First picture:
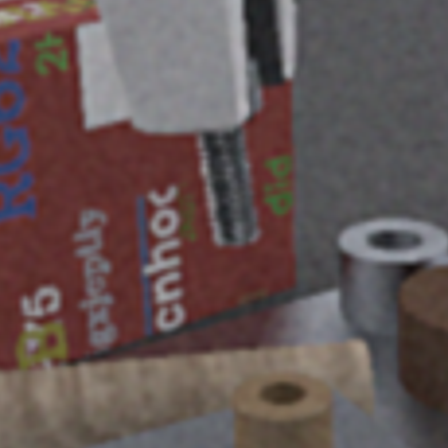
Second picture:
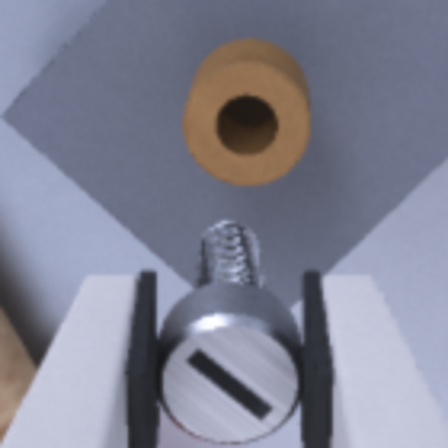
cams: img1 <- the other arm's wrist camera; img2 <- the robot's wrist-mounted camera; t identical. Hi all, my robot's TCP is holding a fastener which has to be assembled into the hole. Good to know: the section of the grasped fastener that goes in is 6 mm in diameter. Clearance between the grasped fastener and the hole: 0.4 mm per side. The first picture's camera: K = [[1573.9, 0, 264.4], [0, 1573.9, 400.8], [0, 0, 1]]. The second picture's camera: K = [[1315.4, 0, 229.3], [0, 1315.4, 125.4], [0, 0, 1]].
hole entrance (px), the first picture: [282, 393]
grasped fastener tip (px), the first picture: [236, 237]
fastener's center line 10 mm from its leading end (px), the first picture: [225, 166]
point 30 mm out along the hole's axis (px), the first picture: [277, 185]
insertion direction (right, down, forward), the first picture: [0.03, 0.88, 0.47]
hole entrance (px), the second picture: [246, 125]
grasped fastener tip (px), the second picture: [229, 249]
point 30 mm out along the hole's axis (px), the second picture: [236, 214]
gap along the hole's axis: 21.8 mm
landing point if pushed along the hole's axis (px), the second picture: [238, 180]
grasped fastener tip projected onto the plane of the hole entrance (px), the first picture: [242, 384]

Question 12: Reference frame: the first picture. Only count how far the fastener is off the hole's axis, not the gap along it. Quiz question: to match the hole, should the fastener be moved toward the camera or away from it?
Toward it

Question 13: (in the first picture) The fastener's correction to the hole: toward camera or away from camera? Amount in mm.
Toward camera, 2.9 mm.

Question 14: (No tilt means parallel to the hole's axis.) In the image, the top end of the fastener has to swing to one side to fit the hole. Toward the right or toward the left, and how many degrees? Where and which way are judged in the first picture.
Toward the right, 6.2°

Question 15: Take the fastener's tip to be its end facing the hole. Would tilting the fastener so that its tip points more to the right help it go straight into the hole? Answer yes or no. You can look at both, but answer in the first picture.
no
